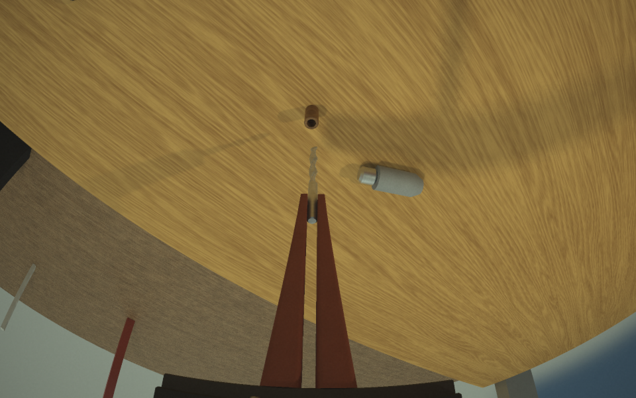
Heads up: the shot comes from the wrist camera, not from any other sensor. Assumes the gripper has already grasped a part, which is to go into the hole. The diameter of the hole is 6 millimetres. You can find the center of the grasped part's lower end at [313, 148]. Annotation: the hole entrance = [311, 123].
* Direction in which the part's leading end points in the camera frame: [0.01, -0.69, 0.72]
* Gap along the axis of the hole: 14.1 mm

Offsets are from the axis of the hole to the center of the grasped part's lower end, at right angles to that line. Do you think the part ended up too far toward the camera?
No
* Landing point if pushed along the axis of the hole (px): [314, 137]
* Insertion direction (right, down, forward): [0.01, -0.66, 0.75]

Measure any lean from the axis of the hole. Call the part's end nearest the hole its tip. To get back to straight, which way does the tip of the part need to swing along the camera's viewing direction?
Away from the camera

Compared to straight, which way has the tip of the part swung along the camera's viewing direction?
Toward the camera
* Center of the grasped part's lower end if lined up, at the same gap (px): [310, 133]
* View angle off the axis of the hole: 28.2°
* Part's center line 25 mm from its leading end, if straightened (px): [313, 171]
